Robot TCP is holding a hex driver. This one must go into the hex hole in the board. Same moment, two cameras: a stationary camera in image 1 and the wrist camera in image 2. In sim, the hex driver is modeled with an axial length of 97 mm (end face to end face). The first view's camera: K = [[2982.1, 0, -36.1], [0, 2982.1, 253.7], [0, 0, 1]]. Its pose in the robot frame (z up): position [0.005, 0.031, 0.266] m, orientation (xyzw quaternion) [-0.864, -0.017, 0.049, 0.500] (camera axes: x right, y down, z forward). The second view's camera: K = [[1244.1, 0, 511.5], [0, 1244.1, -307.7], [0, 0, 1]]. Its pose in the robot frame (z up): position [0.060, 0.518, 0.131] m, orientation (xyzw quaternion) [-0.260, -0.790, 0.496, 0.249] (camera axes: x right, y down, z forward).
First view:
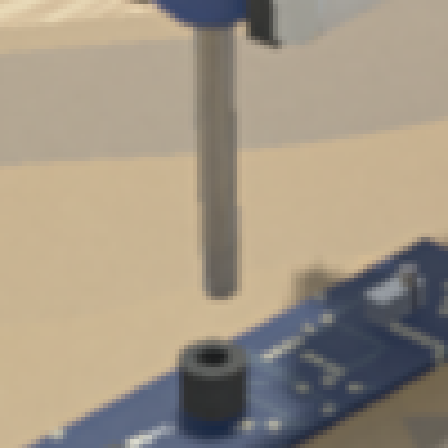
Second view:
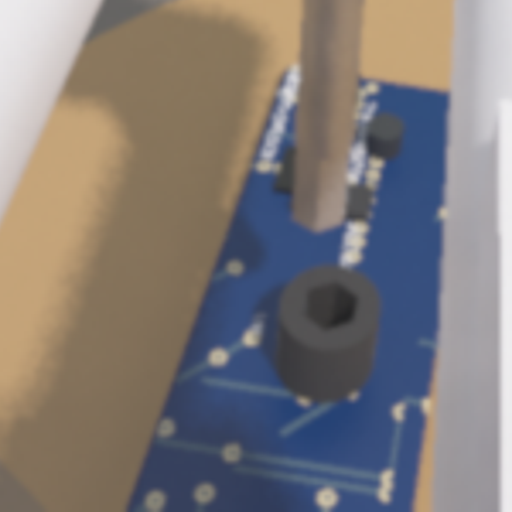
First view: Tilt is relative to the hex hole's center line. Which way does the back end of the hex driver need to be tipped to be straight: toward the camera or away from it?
The back end needs to be tipped away from the camera.

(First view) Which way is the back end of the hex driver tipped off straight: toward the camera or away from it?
The back end is tipped toward the camera.
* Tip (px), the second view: (319, 213)
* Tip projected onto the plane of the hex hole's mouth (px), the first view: (222, 362)
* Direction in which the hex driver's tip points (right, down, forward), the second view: [-0.11, 0.93, 0.36]
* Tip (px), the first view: (220, 291)
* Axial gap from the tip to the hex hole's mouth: 13.2 mm
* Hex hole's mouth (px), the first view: (212, 357)
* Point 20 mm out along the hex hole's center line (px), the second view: (345, 168)
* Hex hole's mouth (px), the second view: (330, 305)

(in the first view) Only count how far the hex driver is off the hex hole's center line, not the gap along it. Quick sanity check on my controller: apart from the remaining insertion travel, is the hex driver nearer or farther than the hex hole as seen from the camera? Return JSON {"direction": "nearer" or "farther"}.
{"direction": "nearer"}

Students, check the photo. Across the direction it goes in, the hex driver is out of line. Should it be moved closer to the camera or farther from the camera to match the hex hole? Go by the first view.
Farther
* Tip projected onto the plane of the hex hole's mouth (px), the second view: (310, 301)
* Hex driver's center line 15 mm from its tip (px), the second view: (326, 100)
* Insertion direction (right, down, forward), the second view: [-0.14, 0.91, 0.38]

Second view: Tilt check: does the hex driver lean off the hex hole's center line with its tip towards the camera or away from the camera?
Towards

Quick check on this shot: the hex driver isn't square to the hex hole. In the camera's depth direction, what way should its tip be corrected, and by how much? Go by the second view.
Away from the camera, 2°
